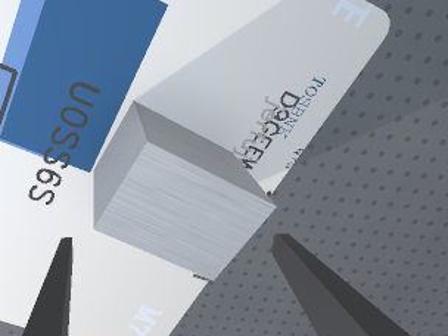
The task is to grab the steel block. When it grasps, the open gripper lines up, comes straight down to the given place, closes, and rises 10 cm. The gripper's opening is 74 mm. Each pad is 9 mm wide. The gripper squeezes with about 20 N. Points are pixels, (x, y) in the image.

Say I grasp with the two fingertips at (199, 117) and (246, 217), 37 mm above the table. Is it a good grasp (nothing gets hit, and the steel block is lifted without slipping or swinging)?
No
